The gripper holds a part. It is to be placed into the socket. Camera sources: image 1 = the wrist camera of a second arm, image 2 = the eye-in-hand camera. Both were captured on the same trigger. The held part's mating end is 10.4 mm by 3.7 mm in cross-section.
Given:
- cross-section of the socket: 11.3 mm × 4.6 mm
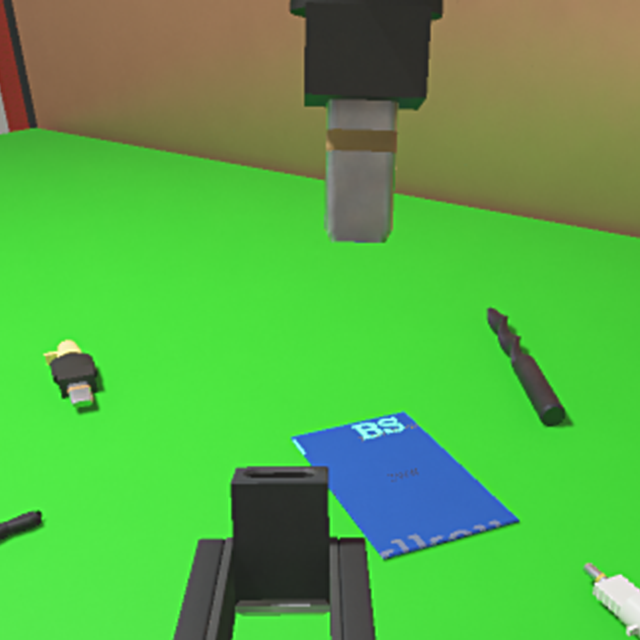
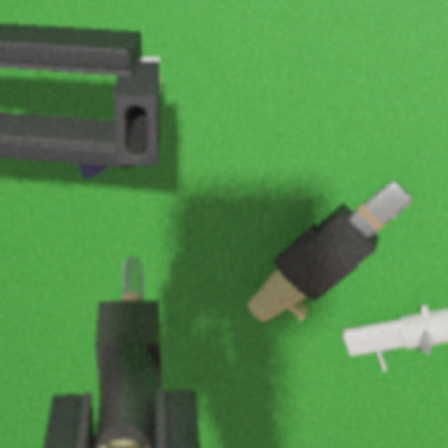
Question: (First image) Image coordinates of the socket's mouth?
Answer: (280, 473)
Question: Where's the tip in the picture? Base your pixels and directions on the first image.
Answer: (357, 242)
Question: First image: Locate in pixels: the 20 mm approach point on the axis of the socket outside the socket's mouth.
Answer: (277, 350)
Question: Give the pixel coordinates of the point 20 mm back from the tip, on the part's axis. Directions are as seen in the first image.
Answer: (363, 99)
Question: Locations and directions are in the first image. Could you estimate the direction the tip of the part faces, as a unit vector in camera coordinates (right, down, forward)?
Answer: [-0.03, 0.96, 0.27]
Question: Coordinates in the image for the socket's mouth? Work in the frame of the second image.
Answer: (136, 132)
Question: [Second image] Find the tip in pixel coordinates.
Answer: (134, 275)
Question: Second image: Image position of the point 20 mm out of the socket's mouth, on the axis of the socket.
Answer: (131, 175)
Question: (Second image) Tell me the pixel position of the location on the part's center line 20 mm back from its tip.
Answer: (131, 342)
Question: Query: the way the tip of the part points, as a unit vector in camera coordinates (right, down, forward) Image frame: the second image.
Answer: [-0.02, -0.62, 0.79]
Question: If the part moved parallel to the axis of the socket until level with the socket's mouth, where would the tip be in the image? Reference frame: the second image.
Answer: (142, 185)
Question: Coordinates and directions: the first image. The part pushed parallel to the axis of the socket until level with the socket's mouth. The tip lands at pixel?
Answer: (356, 470)
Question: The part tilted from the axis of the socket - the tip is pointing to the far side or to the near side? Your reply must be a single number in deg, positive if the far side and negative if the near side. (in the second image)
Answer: -2
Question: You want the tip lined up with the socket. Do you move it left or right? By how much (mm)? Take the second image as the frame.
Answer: 2.4 mm left
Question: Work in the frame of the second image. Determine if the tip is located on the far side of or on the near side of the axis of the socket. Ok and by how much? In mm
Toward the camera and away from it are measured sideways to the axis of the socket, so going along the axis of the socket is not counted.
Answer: 12.3 mm to the far side
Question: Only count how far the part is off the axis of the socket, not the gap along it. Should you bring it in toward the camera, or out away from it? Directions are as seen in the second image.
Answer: In toward the camera
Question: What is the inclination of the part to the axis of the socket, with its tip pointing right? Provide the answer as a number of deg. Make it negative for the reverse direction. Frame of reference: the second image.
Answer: -1
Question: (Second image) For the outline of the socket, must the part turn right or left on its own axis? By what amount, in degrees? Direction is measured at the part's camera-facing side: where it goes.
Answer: 1 degree right
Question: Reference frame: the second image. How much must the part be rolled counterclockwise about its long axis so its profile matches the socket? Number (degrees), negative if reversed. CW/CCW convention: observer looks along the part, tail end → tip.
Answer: -1
